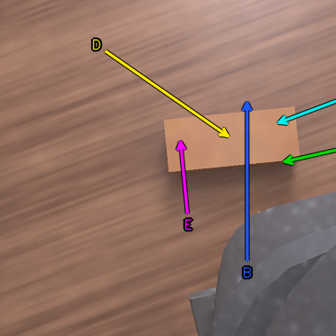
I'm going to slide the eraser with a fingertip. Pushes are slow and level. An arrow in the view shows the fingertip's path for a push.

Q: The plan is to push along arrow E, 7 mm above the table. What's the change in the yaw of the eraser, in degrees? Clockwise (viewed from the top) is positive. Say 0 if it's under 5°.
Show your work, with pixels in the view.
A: The push goes from (187, 212) to (180, 142).
In the view, it goes mostly up.
The center of mass is at (231, 140).
The push's line passes left of the center of mass.
Pushing up, left of the center of mass, turns it clockwise.
Answer: 24
